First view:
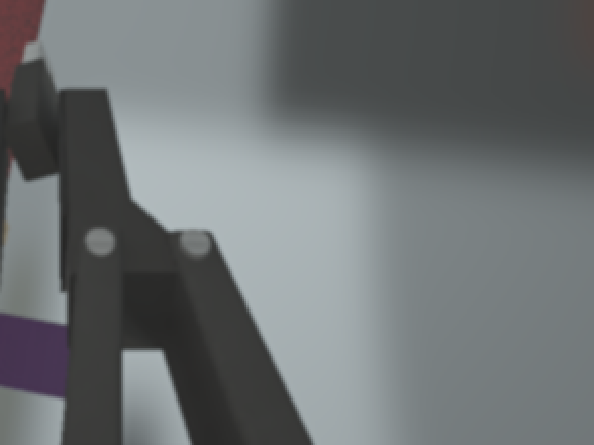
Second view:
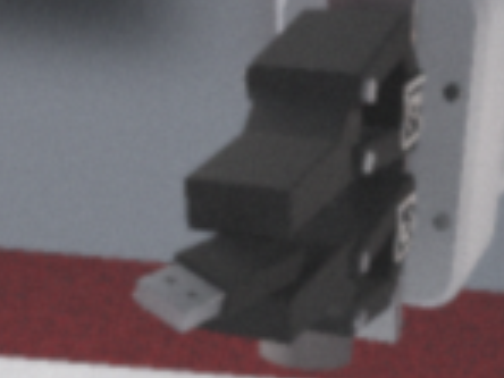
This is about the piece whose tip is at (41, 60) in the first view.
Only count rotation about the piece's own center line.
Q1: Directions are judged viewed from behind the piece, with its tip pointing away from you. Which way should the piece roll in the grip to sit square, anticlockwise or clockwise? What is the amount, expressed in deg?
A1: 20 deg clockwise

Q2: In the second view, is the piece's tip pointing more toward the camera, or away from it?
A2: Toward

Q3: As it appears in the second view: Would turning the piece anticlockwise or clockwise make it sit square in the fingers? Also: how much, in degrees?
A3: 20 deg anticlockwise
